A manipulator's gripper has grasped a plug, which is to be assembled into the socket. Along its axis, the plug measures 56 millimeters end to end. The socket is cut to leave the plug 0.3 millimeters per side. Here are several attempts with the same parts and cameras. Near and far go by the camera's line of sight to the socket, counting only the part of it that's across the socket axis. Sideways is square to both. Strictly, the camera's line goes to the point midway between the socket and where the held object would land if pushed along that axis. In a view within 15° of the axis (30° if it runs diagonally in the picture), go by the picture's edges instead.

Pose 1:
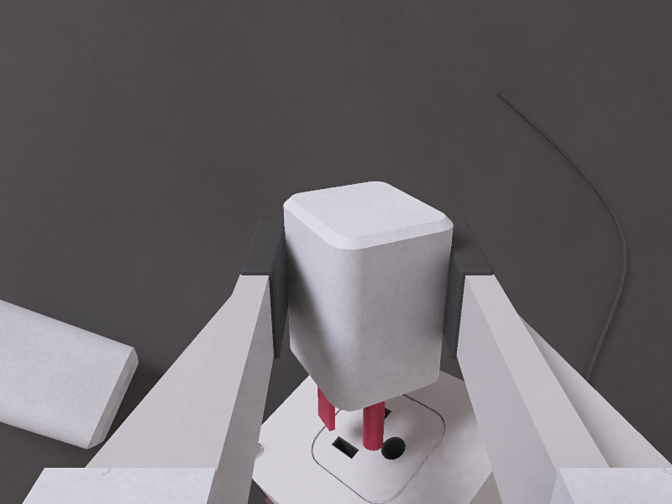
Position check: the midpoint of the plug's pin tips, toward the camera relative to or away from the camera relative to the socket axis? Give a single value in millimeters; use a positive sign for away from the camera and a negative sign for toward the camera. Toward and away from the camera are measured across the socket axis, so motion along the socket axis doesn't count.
-1.2
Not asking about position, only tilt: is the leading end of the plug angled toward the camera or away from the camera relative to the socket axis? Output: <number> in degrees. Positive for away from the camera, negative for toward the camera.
-2

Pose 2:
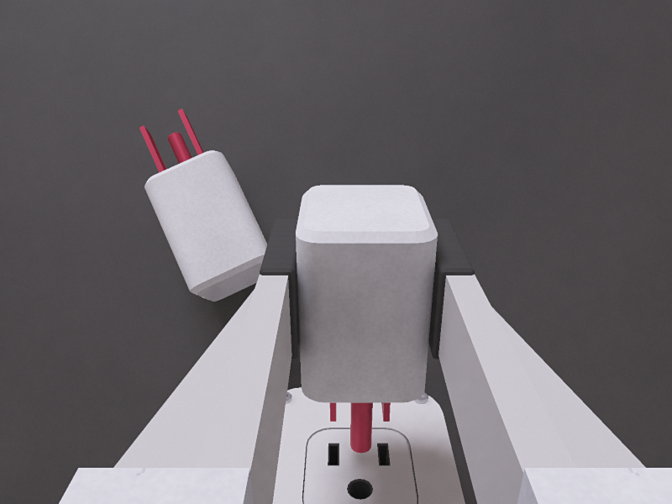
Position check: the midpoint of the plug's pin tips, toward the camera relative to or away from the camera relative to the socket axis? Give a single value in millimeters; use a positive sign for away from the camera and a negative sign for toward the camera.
0.0
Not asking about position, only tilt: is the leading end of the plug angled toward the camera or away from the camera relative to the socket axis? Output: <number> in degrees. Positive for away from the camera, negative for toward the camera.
0

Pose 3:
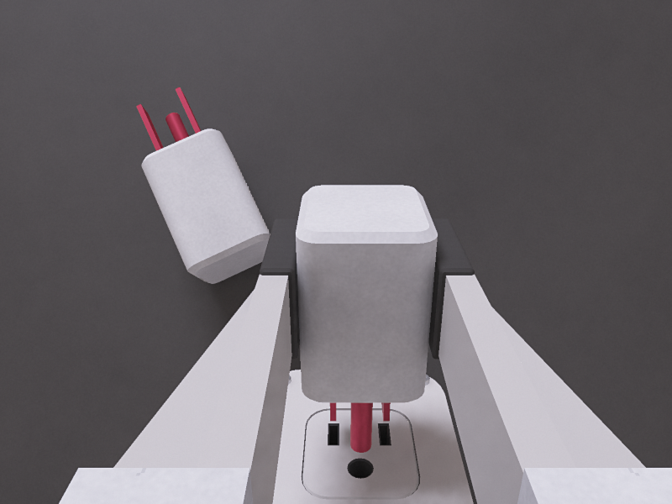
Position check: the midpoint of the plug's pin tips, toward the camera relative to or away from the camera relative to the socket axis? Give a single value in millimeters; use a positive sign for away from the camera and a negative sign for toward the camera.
0.0
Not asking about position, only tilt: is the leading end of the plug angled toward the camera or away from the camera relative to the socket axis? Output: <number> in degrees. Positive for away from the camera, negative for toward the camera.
0

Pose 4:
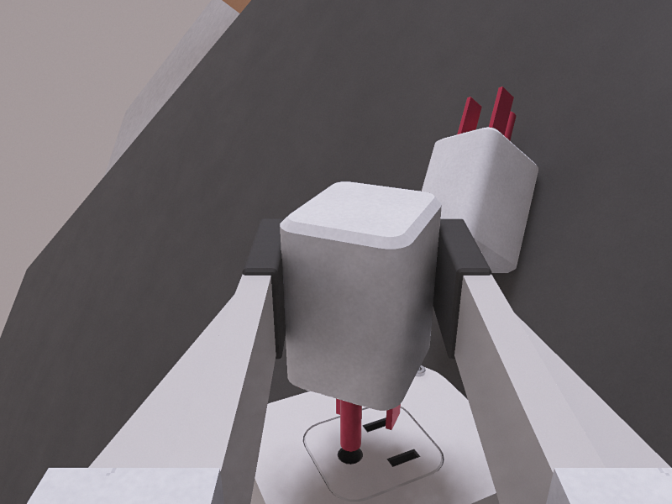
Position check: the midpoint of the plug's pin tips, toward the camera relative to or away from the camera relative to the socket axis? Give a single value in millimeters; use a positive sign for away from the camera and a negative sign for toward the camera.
-1.4
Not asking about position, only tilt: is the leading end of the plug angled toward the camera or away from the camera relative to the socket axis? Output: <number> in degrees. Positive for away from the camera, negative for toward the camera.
1

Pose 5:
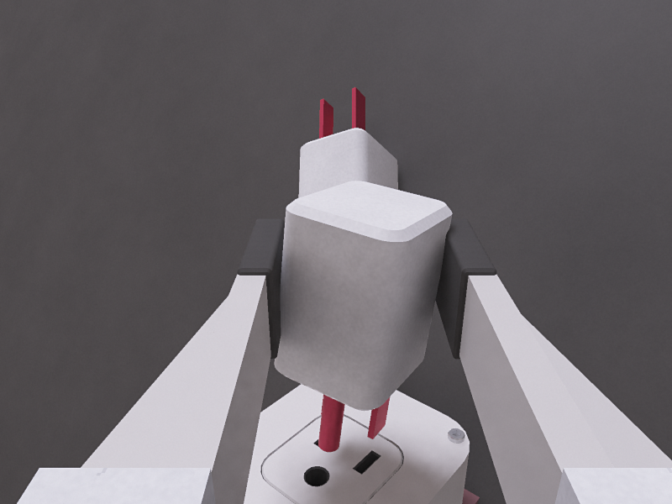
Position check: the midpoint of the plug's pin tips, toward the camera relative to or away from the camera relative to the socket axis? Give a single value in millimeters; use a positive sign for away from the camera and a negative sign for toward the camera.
-0.9
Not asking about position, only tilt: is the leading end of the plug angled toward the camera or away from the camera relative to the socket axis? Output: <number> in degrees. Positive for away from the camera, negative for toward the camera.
-3

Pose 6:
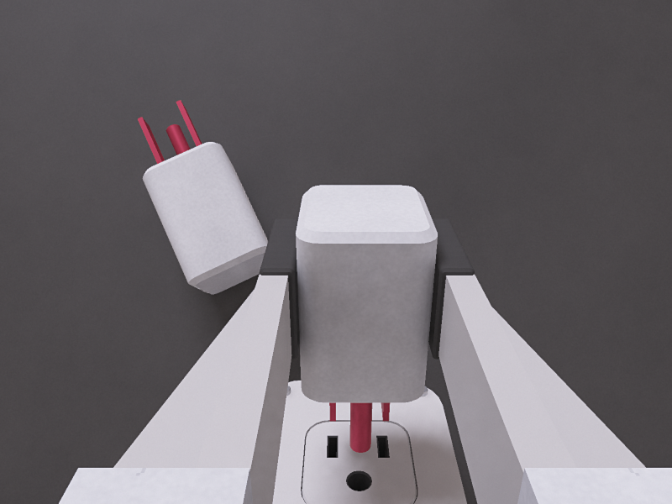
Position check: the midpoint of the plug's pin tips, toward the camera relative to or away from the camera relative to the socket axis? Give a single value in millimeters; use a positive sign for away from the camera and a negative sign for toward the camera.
0.0
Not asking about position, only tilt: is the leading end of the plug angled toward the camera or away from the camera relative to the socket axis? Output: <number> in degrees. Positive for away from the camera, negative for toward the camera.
0

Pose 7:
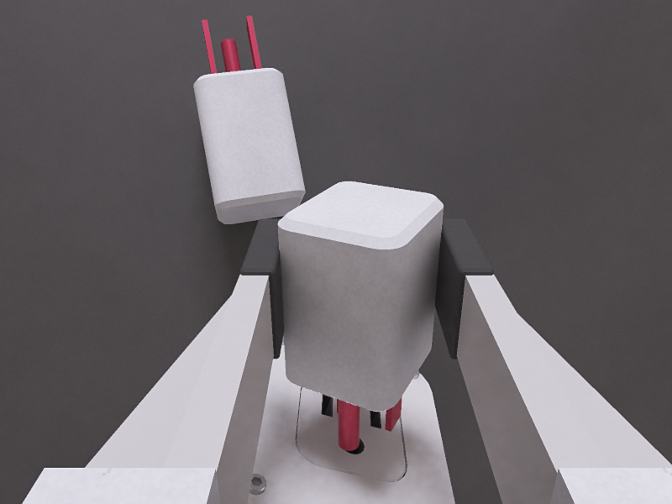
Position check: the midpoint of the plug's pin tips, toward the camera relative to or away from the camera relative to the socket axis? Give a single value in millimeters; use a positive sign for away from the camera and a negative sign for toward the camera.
-3.0

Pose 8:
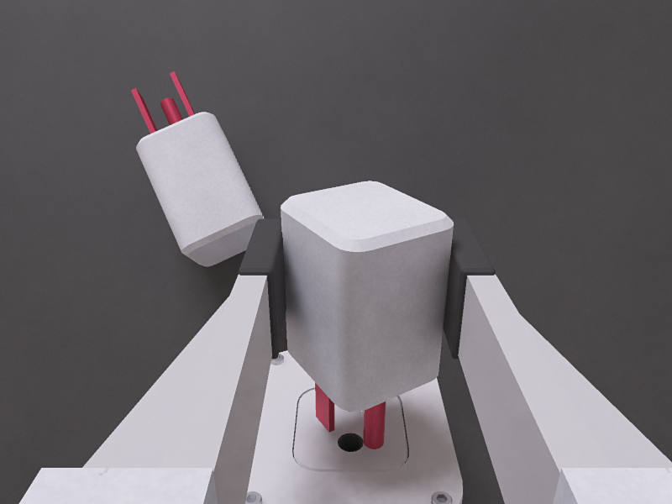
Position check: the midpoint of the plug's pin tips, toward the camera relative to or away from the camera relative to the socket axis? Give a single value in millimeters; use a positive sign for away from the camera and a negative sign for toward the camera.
-3.8
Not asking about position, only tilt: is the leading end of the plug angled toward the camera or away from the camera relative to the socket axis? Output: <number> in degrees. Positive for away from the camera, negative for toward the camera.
1
